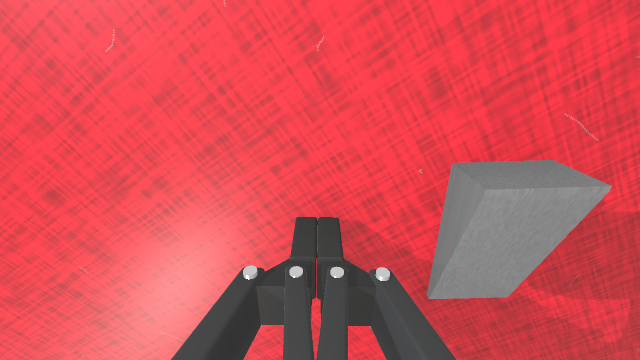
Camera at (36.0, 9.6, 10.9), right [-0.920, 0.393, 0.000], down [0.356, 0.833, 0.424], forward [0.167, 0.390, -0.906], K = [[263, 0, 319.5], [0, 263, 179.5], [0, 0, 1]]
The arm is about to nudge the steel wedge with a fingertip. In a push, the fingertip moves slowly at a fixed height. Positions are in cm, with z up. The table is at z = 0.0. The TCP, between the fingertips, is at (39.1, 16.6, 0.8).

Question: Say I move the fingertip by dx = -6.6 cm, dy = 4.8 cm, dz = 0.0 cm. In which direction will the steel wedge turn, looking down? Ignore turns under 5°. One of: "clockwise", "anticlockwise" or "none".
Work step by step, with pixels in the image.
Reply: The push goes from (317, 235) to (477, 265).
In the image, it goes mostly right.
The center of mass is at (497, 229).
The push's line passes below the center of mass.
Pushing right, below the center of mass, turns it counterclockwise.
Answer: anticlockwise

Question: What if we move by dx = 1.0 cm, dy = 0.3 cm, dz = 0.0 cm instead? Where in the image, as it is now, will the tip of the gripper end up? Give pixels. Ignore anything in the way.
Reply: (300, 247)

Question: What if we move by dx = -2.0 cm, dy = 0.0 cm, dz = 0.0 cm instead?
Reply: (356, 222)

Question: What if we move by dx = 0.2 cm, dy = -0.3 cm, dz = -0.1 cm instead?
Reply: (310, 231)
